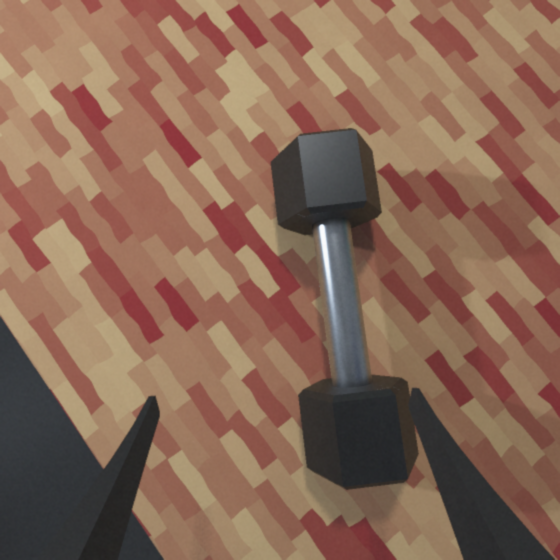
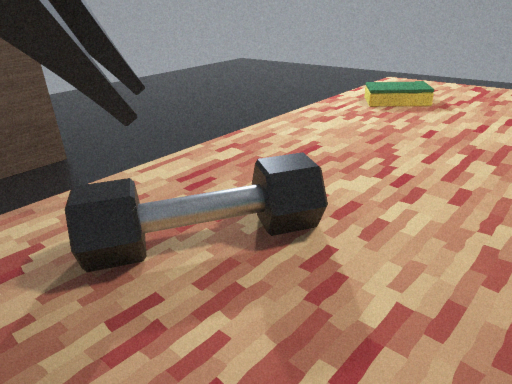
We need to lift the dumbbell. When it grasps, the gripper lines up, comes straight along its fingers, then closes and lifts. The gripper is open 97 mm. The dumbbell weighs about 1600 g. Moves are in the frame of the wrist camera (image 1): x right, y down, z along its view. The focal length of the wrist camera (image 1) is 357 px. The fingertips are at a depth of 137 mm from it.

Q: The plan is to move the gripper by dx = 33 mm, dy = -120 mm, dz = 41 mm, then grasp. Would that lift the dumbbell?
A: No

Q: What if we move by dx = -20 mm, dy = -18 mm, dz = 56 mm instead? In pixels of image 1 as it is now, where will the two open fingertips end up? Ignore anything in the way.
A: (156, 334) and (335, 329)

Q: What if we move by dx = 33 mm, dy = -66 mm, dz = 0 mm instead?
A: (244, 233) and (496, 225)

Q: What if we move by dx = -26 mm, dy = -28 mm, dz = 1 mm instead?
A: (91, 330) and (341, 322)

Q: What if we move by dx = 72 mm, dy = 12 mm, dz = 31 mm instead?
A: (333, 406) and (539, 400)
